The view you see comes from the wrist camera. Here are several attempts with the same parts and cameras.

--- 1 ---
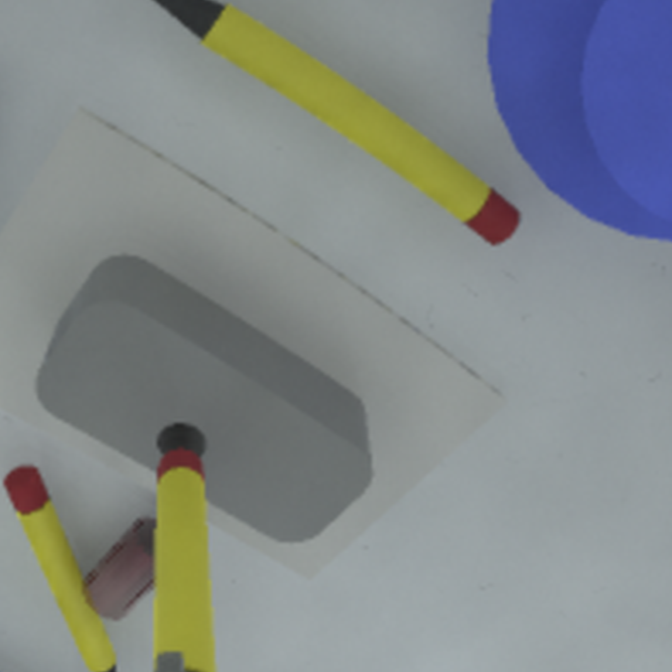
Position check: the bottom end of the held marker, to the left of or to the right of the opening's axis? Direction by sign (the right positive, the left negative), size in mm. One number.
1
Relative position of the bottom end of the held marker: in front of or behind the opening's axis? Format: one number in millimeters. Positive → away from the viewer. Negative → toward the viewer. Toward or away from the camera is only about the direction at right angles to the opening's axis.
2
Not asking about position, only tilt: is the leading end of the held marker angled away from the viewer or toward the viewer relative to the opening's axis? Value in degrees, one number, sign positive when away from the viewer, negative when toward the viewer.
10.9
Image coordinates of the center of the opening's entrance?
[181, 443]
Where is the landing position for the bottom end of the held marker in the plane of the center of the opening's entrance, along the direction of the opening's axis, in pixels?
[182, 449]

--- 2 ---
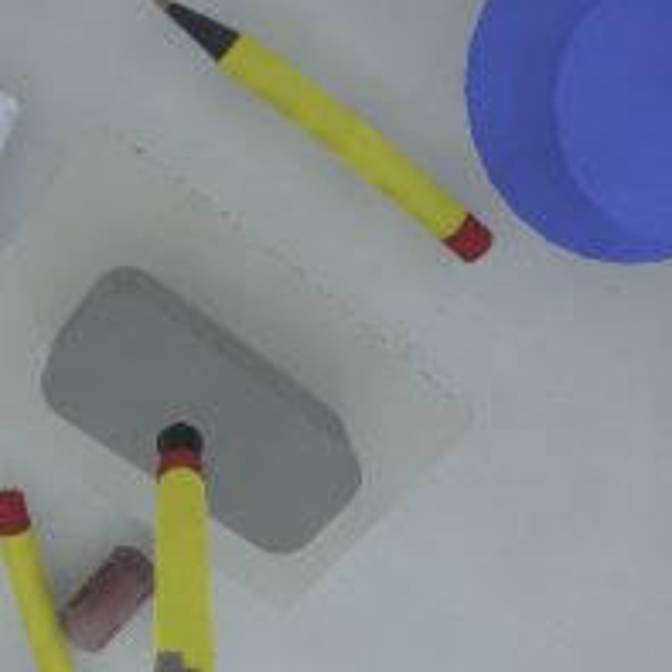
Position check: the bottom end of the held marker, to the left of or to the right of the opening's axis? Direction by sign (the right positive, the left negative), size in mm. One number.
0
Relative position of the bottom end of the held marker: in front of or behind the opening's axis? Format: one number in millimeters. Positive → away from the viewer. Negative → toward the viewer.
0
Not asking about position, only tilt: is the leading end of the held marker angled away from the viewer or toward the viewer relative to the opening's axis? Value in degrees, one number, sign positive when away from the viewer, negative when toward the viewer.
0.0
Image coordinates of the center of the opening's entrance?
[180, 445]
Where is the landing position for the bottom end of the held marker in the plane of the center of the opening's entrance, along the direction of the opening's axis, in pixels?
[180, 445]

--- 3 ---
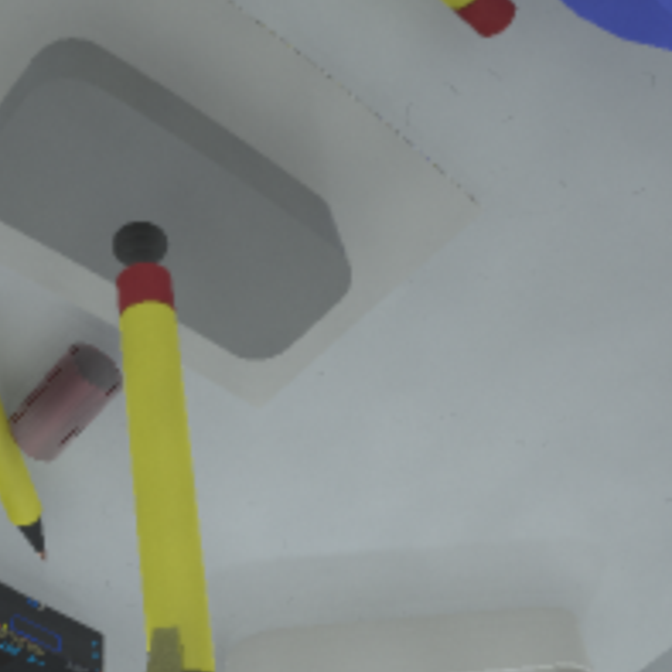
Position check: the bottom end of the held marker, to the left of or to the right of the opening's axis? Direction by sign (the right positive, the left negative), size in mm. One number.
1
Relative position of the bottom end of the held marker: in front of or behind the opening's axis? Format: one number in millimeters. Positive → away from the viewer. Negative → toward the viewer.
-2
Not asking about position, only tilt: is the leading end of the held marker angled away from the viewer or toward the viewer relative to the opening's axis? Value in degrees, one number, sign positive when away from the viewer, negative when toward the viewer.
-19.3
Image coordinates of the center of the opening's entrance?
[140, 245]
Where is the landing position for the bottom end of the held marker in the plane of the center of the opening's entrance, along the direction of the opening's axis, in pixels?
[141, 237]

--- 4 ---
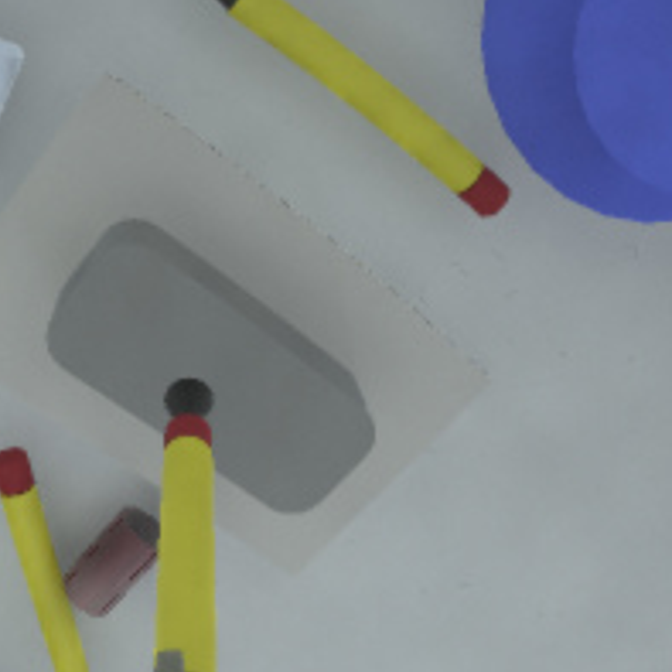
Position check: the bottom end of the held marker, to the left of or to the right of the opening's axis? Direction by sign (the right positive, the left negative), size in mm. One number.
-1
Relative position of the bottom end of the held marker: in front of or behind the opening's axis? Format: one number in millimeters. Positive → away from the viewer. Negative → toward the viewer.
3
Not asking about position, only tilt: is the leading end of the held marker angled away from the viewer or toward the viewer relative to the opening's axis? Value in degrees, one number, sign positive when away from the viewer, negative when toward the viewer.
-5.8
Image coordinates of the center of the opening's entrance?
[189, 400]
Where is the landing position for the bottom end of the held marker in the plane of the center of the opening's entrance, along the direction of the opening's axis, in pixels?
[187, 409]
